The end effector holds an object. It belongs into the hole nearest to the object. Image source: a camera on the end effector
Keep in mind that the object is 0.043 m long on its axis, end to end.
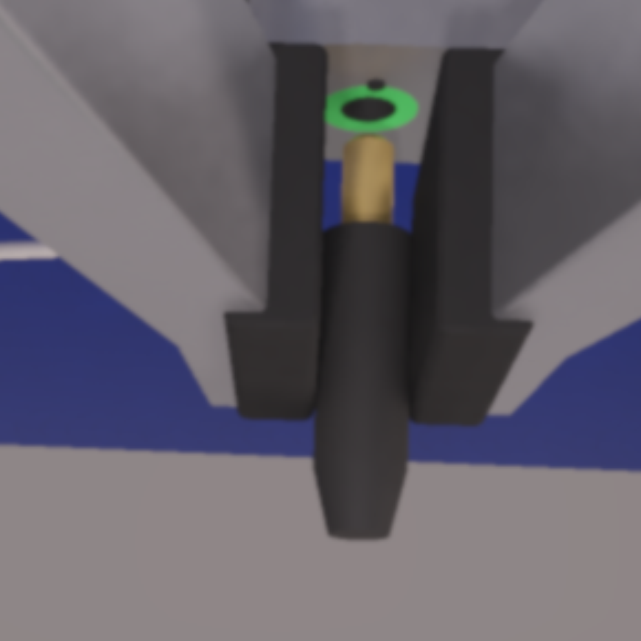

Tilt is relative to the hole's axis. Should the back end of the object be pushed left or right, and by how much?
Right, 1.5°
